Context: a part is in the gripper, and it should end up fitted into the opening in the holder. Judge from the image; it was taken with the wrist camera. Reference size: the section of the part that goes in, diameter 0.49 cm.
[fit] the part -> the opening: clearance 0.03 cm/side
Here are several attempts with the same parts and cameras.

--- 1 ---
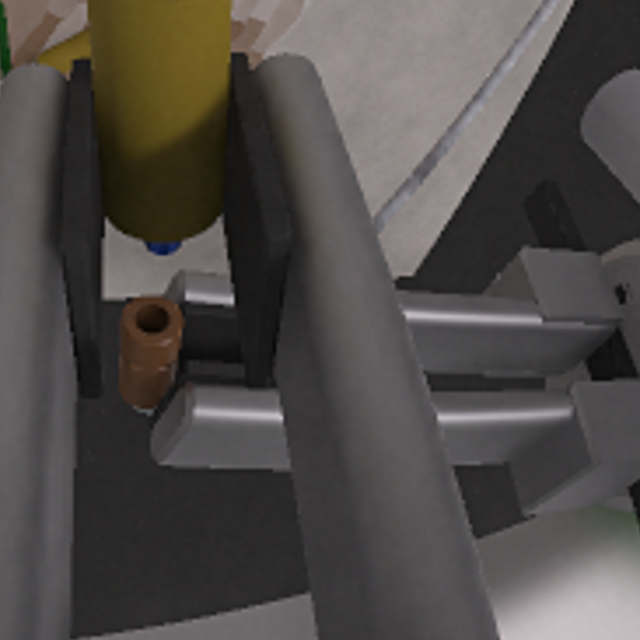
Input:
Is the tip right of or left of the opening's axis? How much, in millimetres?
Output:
right, 0.5 mm
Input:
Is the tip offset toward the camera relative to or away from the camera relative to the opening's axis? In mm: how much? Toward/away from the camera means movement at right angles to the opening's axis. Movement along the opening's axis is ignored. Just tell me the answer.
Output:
toward, 6.0 mm
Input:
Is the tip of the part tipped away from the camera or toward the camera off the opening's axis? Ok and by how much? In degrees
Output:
toward, 7°

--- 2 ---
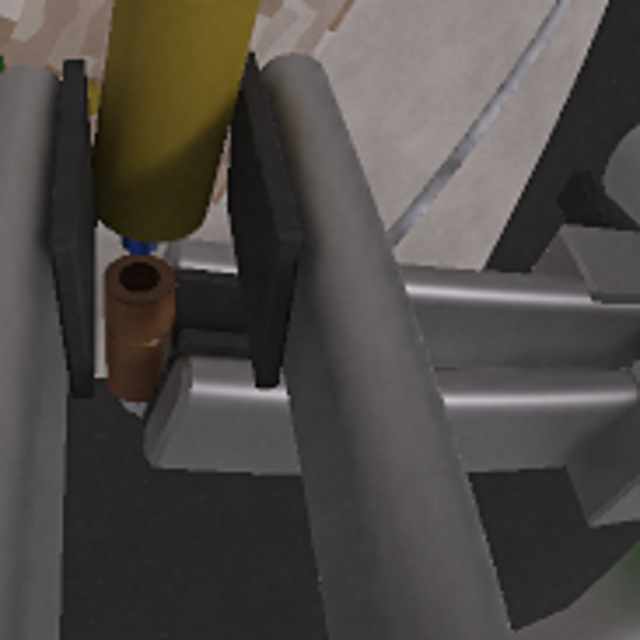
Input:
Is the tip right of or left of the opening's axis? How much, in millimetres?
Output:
left, 0.1 mm
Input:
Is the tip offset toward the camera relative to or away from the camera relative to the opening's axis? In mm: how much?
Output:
toward, 1.2 mm
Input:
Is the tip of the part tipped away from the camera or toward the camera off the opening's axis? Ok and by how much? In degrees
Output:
toward, 1°

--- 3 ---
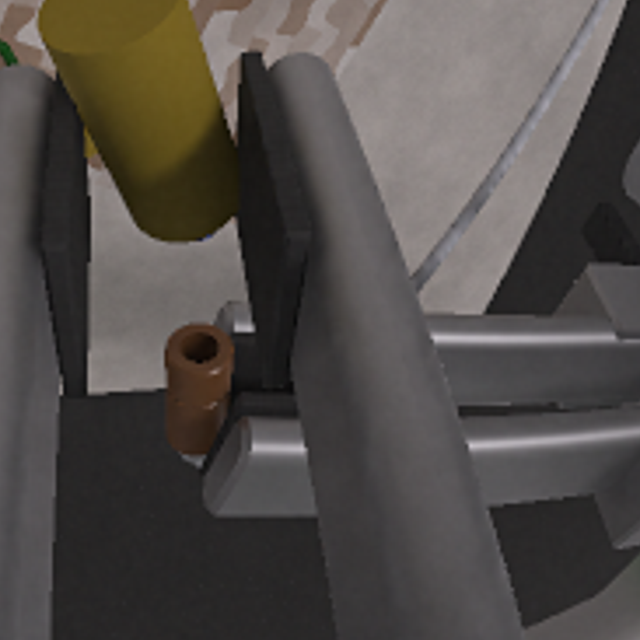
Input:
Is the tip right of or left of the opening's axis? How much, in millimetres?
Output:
left, 0.4 mm
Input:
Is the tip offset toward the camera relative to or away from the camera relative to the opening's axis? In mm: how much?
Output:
away, 3.7 mm
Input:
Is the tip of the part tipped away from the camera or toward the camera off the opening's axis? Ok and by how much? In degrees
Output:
away, 11°

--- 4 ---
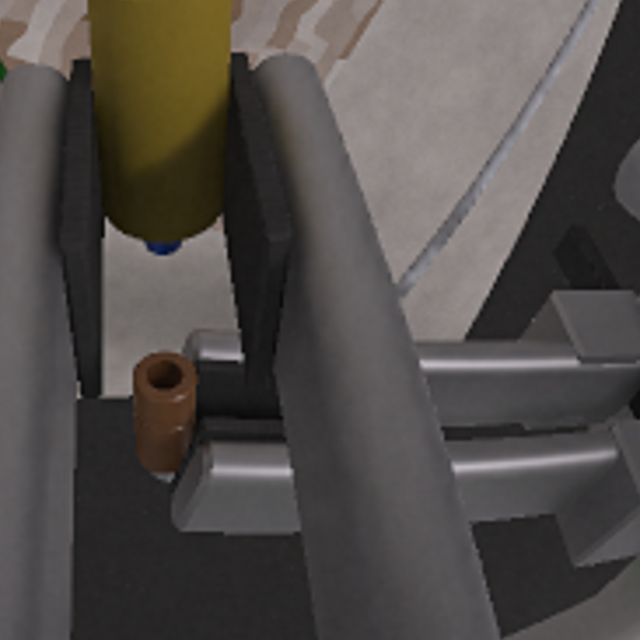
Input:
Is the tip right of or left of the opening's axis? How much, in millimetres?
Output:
0.0 mm
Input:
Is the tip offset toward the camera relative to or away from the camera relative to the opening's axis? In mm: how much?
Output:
0.0 mm
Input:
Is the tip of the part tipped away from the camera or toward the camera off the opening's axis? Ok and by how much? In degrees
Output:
0°

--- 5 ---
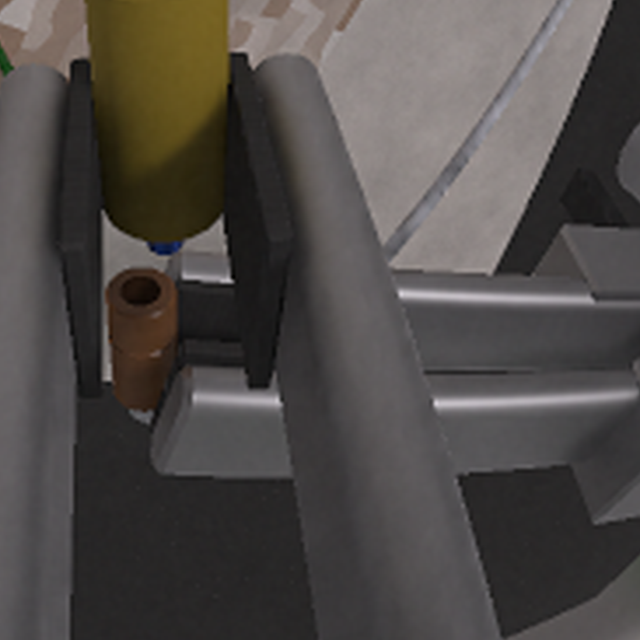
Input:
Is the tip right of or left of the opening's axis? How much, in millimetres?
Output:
right, 3.4 mm
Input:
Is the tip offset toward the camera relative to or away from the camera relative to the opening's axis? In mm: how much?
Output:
toward, 1.8 mm
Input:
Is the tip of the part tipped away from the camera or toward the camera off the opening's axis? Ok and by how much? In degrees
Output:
0°

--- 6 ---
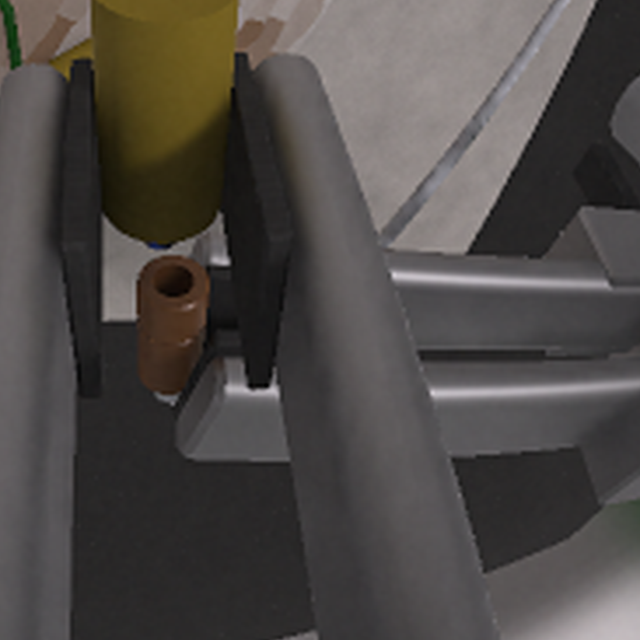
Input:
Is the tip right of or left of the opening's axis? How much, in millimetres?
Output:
left, 1.9 mm
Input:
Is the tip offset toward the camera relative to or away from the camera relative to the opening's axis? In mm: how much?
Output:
away, 0.6 mm
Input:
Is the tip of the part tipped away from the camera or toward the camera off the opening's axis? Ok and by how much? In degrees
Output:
0°

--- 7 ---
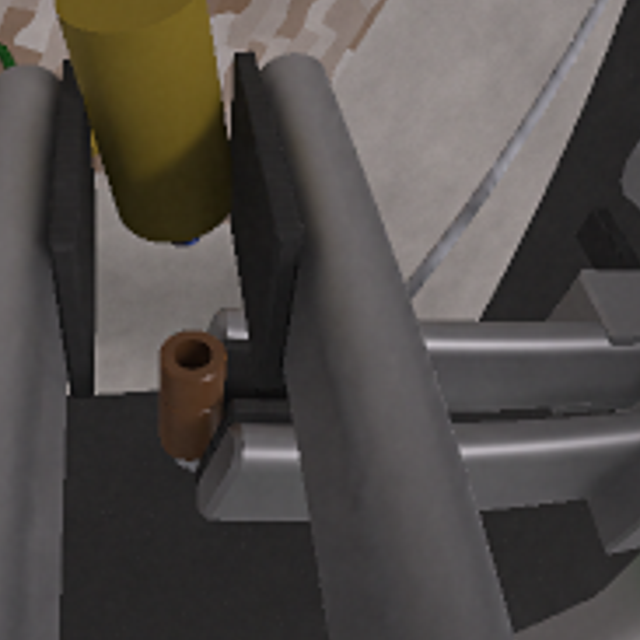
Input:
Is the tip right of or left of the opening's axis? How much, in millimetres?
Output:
left, 1.5 mm
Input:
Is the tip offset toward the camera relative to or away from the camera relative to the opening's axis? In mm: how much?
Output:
away, 2.7 mm
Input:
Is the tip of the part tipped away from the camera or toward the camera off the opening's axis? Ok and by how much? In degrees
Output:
away, 7°
